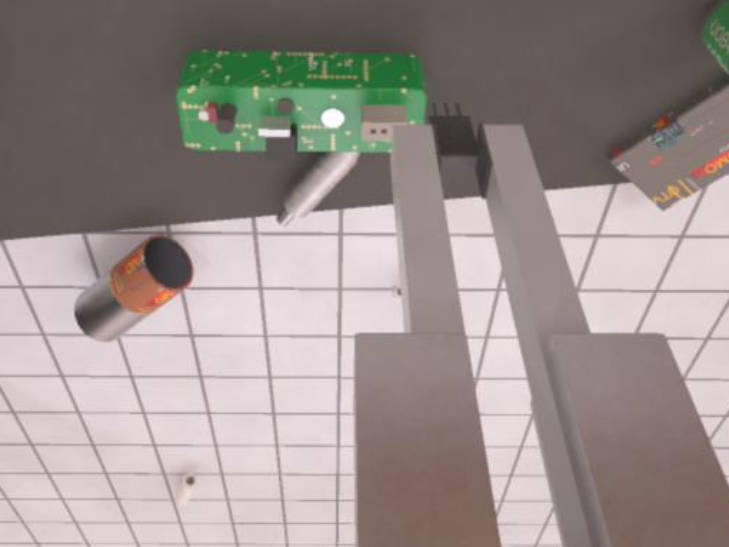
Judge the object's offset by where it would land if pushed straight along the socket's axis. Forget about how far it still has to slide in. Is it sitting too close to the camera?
Yes
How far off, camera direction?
11 mm too close to the camera.
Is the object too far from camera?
No
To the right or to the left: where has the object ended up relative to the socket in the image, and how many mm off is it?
To the right, 19 mm
